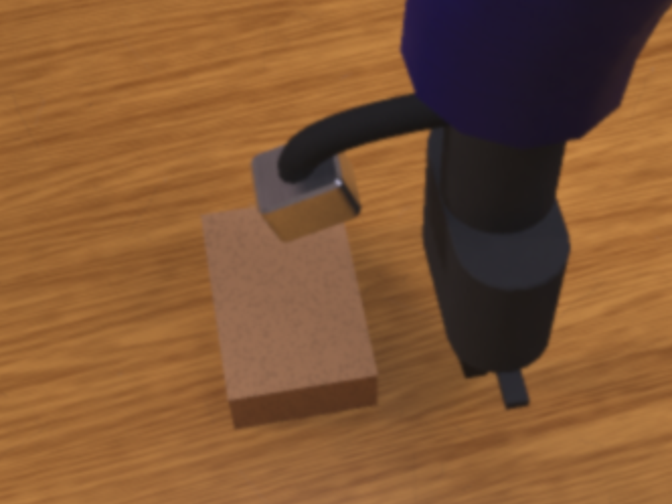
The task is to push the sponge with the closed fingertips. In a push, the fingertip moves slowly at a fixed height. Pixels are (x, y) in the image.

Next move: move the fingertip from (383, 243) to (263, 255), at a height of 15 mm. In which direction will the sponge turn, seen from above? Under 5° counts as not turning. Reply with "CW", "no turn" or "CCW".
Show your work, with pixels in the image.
In the image, it goes mostly left.
The center of mass is at (287, 308).
The push's line passes above the center of mass.
Pushing left, above the center of mass, turns it counterclockwise.
Answer: CCW
